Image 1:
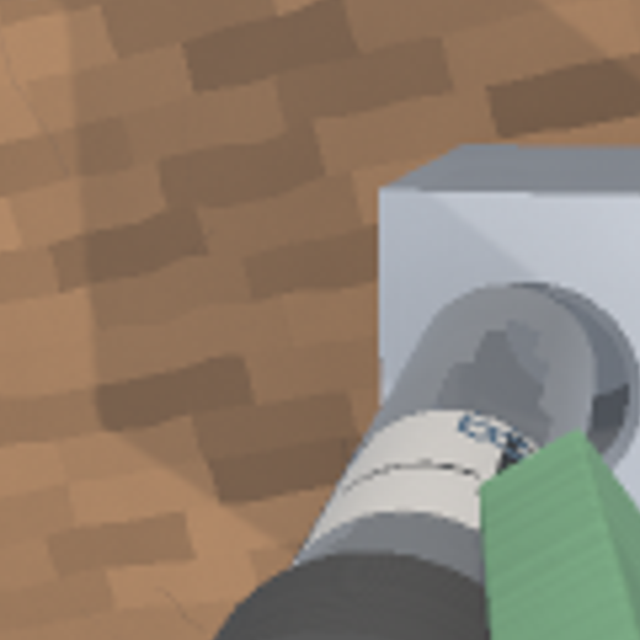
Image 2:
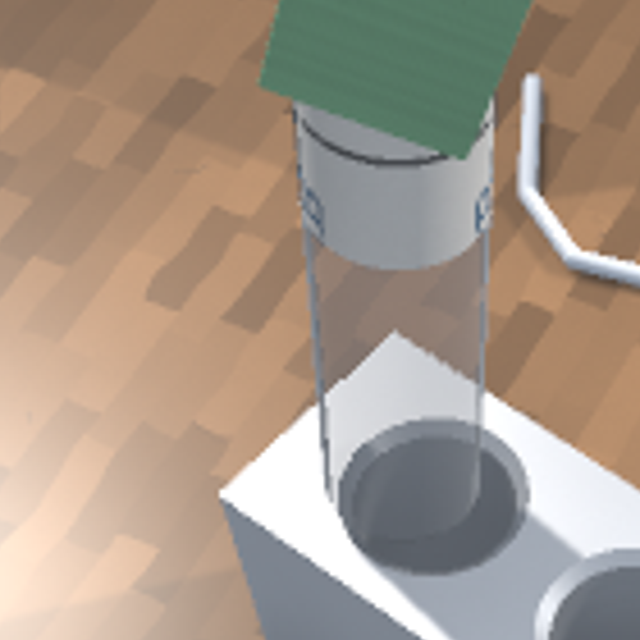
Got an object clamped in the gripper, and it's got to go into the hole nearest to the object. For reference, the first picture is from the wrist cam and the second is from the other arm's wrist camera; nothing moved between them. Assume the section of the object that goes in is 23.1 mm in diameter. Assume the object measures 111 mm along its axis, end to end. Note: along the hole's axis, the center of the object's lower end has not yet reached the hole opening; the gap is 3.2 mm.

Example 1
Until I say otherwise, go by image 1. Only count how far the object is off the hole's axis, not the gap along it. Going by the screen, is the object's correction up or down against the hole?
The correction is down on the screen.
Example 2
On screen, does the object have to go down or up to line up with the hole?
Down
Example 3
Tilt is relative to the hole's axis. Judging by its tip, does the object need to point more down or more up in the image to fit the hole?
down
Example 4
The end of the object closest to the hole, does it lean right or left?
It leans left.
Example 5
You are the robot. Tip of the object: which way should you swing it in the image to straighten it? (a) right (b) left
a
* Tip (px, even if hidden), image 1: (505, 373)
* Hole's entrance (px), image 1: (530, 394)
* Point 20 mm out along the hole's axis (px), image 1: (502, 435)
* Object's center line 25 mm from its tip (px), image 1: (483, 432)
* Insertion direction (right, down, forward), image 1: [0.24, -0.37, 0.90]
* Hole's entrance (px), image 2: (433, 495)
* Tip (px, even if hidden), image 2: (402, 483)
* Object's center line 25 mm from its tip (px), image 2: (399, 368)
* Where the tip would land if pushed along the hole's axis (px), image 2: (404, 495)
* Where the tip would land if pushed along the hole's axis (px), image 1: (509, 367)
